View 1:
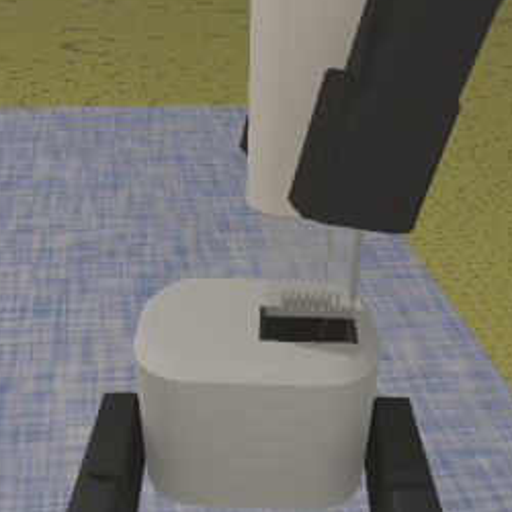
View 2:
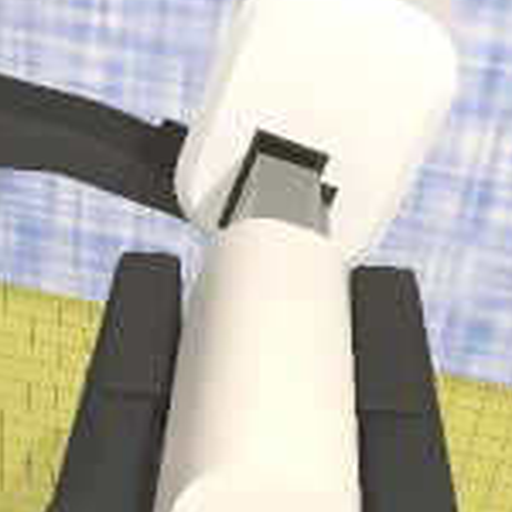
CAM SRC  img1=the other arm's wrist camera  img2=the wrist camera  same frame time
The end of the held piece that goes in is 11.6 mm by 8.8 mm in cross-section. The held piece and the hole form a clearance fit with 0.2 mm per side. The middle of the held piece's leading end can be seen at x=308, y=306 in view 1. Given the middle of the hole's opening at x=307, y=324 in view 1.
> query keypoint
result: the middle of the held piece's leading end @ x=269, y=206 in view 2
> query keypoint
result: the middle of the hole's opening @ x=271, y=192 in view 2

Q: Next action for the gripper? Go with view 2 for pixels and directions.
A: Swing the held piece's rear end 5° left, pivoting on its tip. Then guide it straight in.
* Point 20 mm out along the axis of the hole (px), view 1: x=316, y=191
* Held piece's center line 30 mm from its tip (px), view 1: x=325, y=76
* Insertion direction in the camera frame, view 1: [0.02, 0.80, 0.60]
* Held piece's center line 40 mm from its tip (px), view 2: x=253, y=497
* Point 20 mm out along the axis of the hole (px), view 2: x=247, y=300
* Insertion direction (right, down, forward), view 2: [0.20, -0.45, 0.87]
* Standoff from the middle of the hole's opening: 3.0 mm
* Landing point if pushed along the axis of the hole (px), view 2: x=272, y=192
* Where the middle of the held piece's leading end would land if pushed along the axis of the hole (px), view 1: x=306, y=323
